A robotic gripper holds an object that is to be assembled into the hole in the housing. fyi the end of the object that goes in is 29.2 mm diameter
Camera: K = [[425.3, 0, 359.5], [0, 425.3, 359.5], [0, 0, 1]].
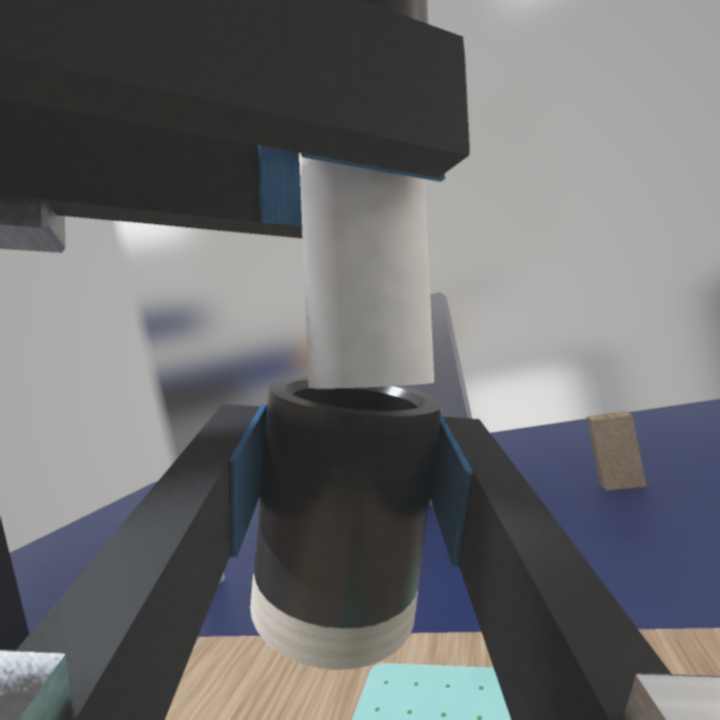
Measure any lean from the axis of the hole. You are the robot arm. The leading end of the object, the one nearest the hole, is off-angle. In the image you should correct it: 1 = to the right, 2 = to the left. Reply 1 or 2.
2
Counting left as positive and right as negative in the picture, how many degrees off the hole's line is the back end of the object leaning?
8.7°
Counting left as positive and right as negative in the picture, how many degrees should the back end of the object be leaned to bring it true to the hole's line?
-8.7°
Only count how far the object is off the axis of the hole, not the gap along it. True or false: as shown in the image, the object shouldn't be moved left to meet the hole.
False
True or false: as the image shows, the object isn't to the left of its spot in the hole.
True
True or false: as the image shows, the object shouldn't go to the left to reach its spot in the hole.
False
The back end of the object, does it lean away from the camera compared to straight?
Yes
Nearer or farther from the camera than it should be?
nearer
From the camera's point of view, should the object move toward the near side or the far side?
Toward the far side.
